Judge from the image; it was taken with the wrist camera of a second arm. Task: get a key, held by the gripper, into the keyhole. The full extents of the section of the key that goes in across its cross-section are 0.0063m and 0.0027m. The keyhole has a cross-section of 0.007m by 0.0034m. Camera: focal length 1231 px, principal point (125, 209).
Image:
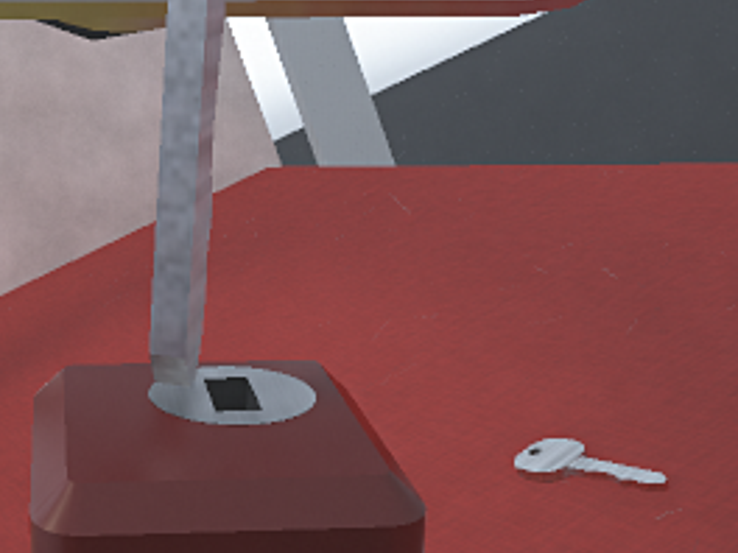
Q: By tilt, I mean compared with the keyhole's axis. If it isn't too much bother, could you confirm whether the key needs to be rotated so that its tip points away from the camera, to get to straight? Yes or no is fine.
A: No
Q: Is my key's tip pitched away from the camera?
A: Yes.
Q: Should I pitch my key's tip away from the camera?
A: No.
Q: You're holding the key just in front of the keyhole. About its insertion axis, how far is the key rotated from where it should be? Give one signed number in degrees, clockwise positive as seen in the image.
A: +20°
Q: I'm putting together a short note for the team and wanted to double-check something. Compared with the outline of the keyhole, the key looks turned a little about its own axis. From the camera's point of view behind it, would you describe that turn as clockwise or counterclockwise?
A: Clockwise
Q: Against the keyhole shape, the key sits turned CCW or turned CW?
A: CW
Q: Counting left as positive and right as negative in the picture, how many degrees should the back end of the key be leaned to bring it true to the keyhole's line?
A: 3°
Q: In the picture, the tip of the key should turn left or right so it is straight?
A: right
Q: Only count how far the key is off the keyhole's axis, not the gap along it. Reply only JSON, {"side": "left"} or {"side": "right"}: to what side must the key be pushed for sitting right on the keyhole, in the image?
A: {"side": "right"}
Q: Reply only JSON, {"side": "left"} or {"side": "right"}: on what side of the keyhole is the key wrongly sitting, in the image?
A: {"side": "left"}
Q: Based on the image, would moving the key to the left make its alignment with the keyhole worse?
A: Yes
